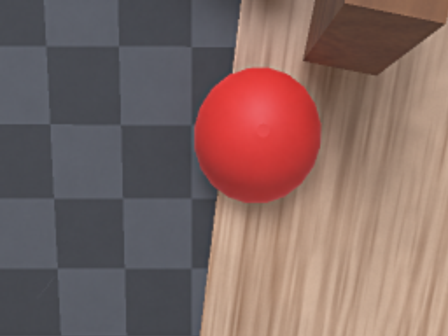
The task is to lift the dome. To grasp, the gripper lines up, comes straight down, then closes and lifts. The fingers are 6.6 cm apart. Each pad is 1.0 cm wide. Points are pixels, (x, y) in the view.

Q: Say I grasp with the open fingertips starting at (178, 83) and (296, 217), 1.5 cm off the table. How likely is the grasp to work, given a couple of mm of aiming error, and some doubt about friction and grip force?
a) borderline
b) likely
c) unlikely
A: a
